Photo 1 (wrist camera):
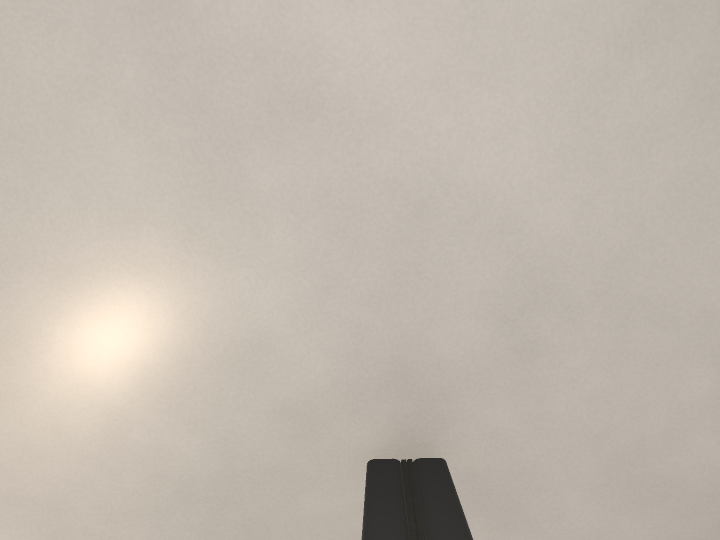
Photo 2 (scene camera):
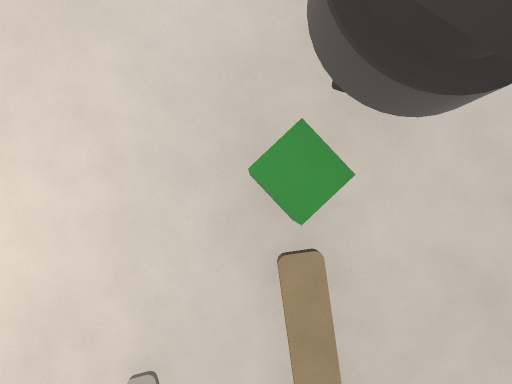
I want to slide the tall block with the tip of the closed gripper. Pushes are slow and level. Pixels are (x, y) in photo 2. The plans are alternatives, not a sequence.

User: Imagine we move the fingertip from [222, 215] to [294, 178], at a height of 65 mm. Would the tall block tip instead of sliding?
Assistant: Yes.

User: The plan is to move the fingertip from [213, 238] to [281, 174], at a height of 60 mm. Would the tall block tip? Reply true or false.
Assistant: true
